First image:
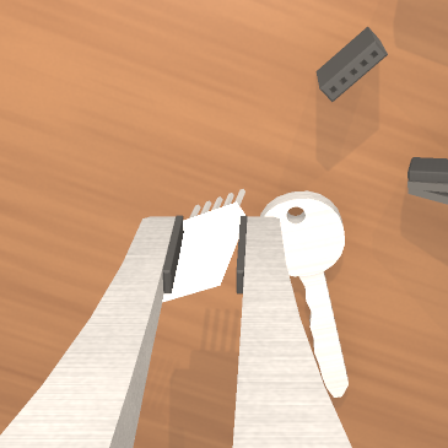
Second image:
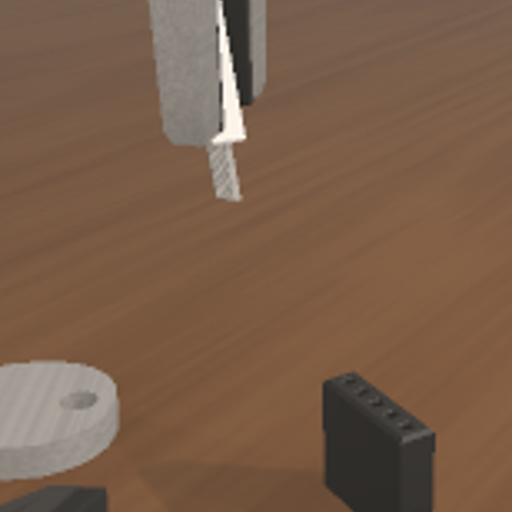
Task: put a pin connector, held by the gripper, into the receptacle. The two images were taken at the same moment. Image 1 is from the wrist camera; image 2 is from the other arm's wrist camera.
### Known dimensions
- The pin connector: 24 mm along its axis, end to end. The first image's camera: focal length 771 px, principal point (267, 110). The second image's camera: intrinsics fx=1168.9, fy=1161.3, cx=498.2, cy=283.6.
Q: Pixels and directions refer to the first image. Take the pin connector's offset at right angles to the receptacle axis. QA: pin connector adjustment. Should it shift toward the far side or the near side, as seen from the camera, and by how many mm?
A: Near side, 19.9 mm
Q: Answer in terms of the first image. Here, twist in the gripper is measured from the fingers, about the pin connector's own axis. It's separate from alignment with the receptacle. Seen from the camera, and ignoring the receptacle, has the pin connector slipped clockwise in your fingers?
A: No
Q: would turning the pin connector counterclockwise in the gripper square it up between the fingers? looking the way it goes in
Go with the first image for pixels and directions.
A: no
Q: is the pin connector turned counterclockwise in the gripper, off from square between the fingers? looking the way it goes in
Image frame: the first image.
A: yes
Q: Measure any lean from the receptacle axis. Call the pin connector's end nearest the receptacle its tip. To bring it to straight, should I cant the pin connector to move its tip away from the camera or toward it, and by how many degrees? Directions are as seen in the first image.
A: Tip away from the camera, 12°
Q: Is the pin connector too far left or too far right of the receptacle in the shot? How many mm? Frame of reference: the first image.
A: Left, 26.0 mm
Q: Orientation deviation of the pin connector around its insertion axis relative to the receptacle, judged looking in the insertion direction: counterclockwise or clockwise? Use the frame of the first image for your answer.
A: clockwise
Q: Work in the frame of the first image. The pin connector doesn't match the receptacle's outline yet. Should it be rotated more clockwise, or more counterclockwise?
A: It should be rotated more counterclockwise.
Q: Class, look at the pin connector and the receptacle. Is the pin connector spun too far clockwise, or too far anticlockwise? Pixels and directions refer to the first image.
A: clockwise
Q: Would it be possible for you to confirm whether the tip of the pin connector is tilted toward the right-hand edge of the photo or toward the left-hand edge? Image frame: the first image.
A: It is tilted toward the right-hand edge.
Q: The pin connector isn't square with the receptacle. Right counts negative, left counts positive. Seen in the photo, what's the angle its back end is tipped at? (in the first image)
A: 13°
